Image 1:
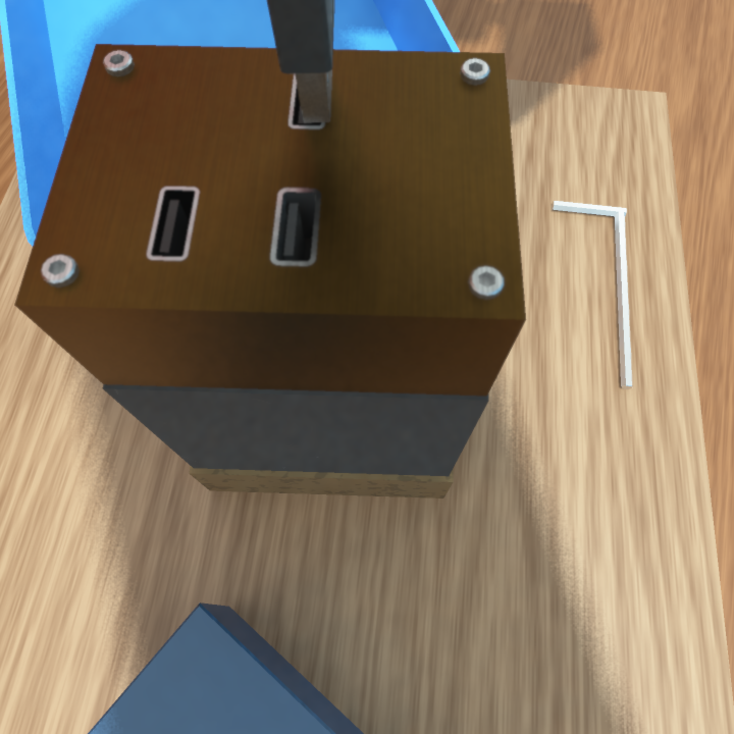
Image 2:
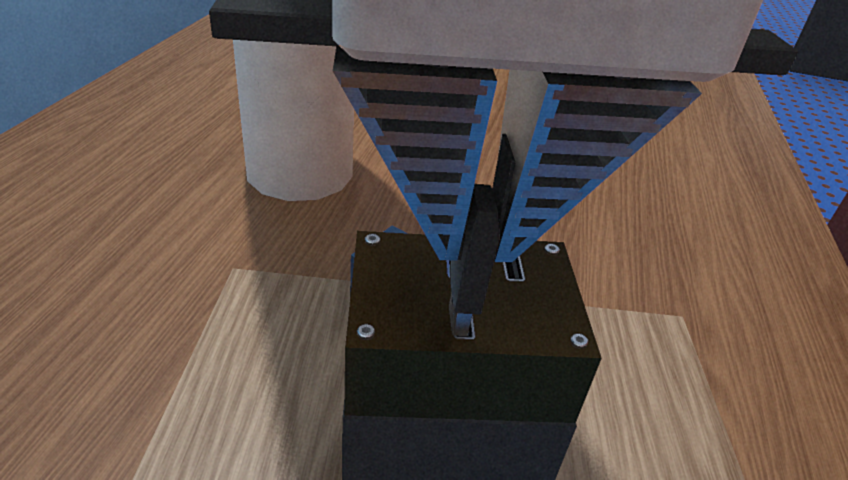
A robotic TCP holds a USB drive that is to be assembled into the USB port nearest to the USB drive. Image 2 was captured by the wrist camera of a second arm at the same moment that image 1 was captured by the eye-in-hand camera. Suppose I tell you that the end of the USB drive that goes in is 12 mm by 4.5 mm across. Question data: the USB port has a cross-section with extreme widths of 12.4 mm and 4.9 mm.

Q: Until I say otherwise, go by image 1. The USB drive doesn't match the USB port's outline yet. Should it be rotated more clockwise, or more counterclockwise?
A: It should be rotated more clockwise.
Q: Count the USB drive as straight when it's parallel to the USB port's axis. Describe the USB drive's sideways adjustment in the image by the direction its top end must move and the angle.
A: Right, 2°
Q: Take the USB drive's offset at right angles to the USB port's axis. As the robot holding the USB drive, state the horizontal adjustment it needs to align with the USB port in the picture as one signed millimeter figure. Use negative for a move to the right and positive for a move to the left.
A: +1.5 mm
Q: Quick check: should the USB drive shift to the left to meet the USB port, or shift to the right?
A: It should shift to the left.
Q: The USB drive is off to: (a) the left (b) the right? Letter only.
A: b
